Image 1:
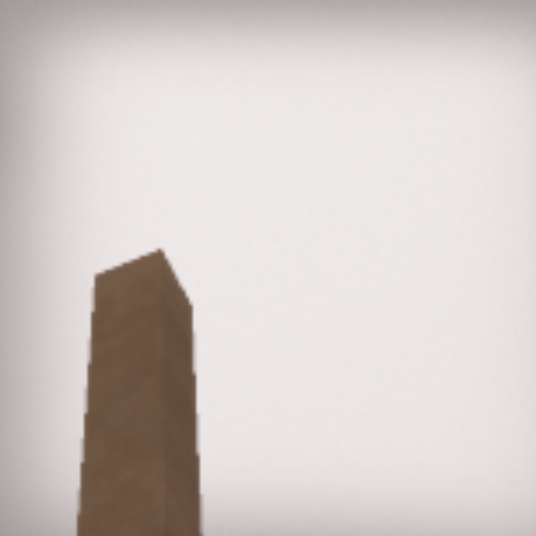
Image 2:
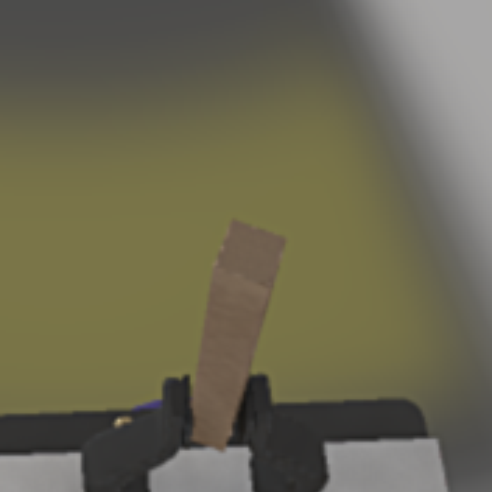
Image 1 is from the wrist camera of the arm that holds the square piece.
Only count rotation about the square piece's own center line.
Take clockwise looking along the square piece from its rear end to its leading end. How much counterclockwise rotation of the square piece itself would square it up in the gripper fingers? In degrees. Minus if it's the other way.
-25
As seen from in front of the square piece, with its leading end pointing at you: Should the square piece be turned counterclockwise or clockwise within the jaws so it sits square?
counterclockwise
